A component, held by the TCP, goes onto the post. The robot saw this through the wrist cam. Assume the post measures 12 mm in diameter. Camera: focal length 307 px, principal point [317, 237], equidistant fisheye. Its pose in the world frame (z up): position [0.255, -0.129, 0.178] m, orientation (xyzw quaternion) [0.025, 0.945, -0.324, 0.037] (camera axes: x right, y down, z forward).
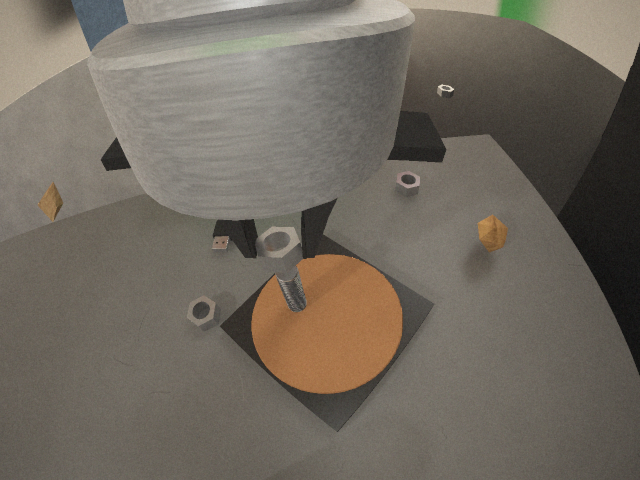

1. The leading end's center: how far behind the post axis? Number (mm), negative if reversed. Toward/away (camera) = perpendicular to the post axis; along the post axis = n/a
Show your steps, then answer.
Leading end at [281, 257], post at [286, 271]
Gap along the axis ≈ 13.0 mm
Pushed straight on, it lands at [286, 271]
Its miss has a component of 0.2 px toward the viewer
Scale that way ≈ 1.68 px/mm
Offset = 0.2 / 1.68 = 0.1 mm
Final answer: -0.1
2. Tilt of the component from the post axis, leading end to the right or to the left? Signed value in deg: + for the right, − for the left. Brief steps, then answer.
Leading end at [281, 257]
10 mm back along its center line: [276, 241]
If it were straight, that would be at [277, 244]
The difference has a component of 0.5 px to the left
At about 2.26 px/mm, that's 0.5 / 2.26 = 0.2 mm
Its rear end leans asin(0.2 / 10) = 1° that way, so its leading end points to the right
Final answer: 1
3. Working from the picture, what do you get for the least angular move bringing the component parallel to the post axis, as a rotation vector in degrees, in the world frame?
[-10, -4, 0]
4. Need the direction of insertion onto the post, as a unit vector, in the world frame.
[0.00, 0.00, -1.00]
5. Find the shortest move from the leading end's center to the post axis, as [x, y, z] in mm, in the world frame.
[0.1, -0.1, 0.0]
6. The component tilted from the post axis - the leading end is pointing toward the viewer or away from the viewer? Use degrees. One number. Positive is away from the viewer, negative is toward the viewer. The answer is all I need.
-10
